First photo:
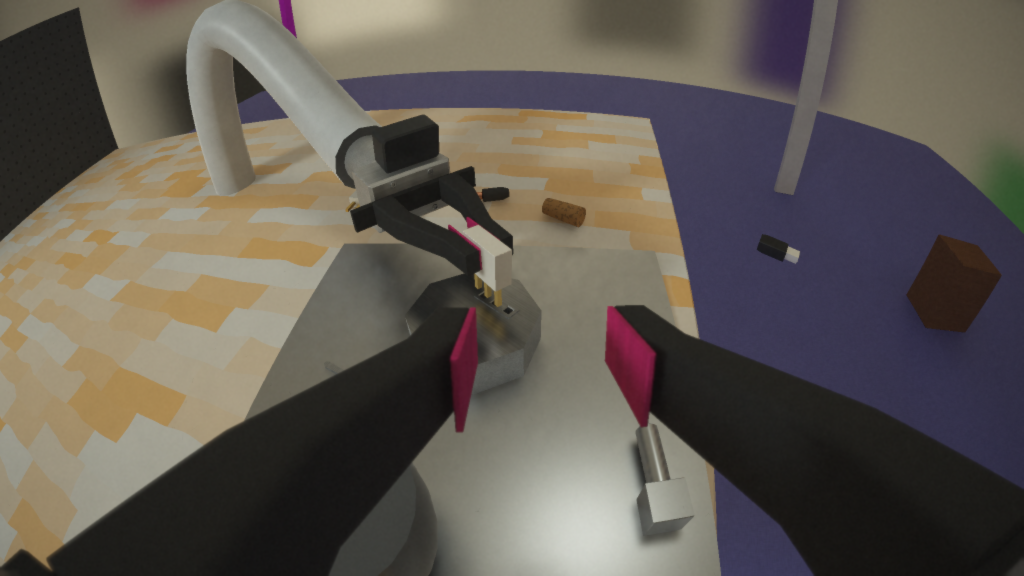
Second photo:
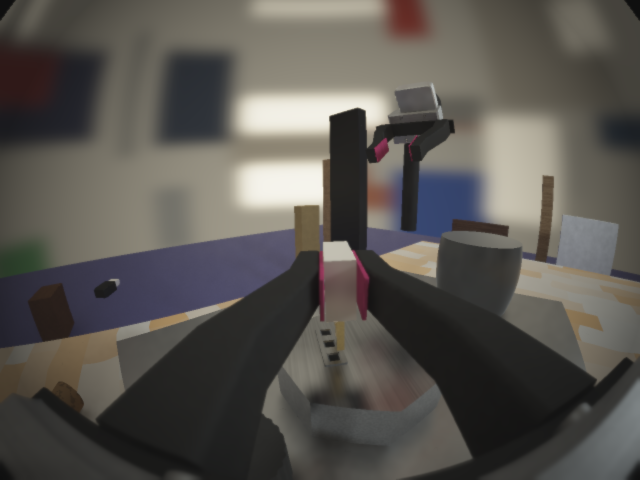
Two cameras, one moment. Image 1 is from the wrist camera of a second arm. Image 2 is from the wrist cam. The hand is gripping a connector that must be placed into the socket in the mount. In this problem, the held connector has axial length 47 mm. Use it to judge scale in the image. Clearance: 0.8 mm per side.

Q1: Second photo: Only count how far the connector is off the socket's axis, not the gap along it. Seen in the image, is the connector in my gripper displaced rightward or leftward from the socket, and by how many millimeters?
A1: Rightward, 4.9 mm
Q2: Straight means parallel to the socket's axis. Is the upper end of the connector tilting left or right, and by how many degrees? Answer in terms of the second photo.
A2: Left, 2 degrees
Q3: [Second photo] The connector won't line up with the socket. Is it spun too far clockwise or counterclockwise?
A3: It's spun 9° too far clockwise.
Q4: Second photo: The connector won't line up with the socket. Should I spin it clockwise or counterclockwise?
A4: Spin it 9° counterclockwise.
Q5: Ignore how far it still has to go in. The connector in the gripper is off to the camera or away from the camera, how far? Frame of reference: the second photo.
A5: To the camera, 2.0 mm.
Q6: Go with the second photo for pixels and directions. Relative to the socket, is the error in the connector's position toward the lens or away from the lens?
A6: Toward the lens
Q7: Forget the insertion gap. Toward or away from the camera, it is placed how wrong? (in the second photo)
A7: Too much toward the camera
